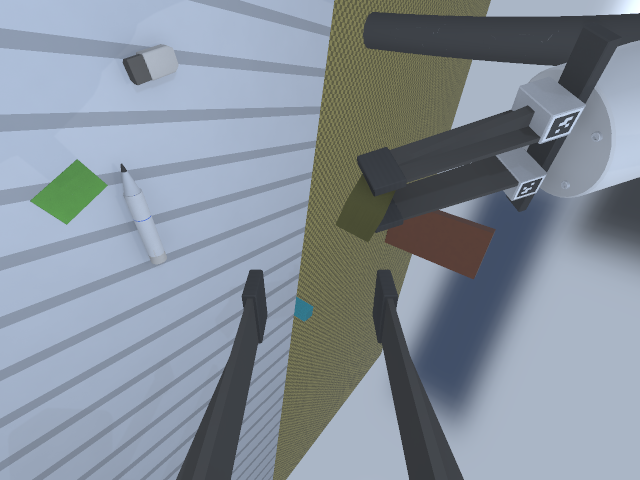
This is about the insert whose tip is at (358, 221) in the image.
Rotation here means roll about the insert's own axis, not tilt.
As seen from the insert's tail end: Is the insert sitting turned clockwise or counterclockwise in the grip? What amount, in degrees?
21° counterclockwise
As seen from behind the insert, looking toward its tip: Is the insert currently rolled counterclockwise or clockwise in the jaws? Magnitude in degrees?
21° counterclockwise
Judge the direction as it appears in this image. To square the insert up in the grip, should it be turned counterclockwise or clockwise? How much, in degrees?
21° counterclockwise
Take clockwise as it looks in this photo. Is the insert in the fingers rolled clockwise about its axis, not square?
yes
